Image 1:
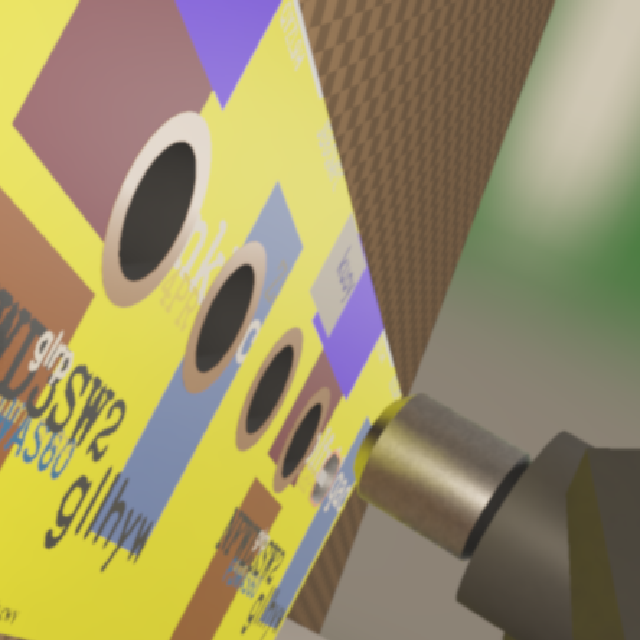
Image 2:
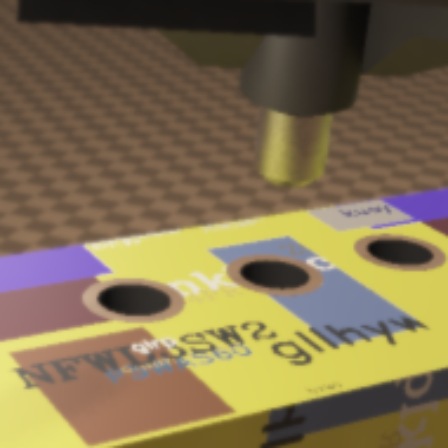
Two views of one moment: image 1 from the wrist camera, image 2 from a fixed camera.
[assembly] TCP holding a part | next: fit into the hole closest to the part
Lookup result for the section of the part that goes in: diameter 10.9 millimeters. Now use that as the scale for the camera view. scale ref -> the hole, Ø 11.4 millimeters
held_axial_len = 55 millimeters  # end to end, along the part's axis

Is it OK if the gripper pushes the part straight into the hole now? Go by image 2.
Not yet. Tilt the part's back end 7 deg farther from the camera, pivoting on its tip. Move the part 0.0052 m farther from the camera. Then guide it straight in.
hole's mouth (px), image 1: (225,318)
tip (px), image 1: (377,436)
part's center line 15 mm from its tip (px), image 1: (522,523)
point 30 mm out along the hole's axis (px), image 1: (511,451)
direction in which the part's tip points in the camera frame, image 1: [-0.79, -0.52, 0.34]
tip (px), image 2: (287,175)
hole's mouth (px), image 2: (274,274)
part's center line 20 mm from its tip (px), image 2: (302,52)
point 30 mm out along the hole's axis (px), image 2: (293,96)
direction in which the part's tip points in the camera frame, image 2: [-0.05, 0.88, 0.48]
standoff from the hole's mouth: 0.0191 m
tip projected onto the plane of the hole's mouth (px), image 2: (276,288)
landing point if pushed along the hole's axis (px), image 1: (197,351)
